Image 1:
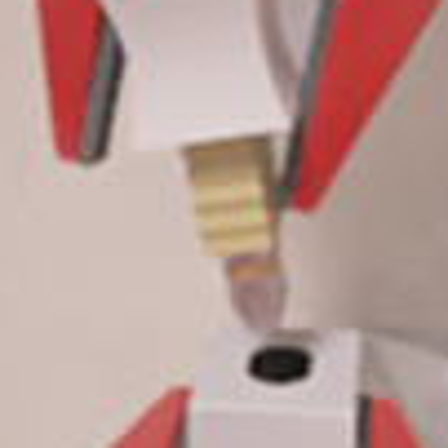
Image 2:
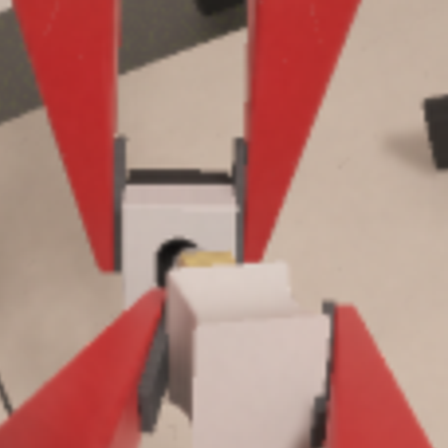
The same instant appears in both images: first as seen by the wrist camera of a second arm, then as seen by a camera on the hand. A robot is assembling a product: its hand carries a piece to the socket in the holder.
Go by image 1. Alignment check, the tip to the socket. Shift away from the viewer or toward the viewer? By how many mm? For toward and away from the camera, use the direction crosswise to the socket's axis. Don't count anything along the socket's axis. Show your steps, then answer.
Image 1: tip at [265, 321], socket at [280, 364]
Image 2: tip at [188, 266], socket at [178, 267]
Let g be the gap along the axis, d the offset away from image 1's camera, and s the offset to the right in image 1
s ≈ -2.0 mm
In image 1 it looks 5.2 mm out along the axis: 0.89 g + 0.46 d = 5.2
In image 2 it looks -0.3 mm out along the axis: 0.39 g + 0.92 d + 0.06 s = -0.3
Solving: g = 7.6 mm, d = -3.4 mm
Final answer: away, 3.4 mm

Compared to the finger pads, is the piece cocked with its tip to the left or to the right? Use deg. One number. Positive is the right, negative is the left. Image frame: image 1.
22

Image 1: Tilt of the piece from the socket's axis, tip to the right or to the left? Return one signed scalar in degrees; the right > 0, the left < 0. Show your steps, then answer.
Tip at [265, 321]
30 mm back along its center line: [217, 83]
If it were straight, that would be at [267, 80]
The difference has a component of 50.6 px to the left
At about 8.87 px/mm, that's 50.6 / 8.87 = 5.7 mm
Its rear end leans asin(5.7 / 30) = 11° that way, so its tip points to the right
Final answer: 11
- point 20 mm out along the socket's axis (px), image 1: [282, 217]
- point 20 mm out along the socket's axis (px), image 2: [179, 316]
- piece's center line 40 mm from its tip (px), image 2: [251, 381]
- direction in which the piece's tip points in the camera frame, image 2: [-0.29, -0.39, 0.88]
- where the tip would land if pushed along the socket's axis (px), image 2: [188, 249]
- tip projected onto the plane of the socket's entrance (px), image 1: [264, 376]

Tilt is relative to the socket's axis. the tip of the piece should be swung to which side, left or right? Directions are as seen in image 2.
right

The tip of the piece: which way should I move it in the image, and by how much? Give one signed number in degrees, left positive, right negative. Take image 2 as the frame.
-11°
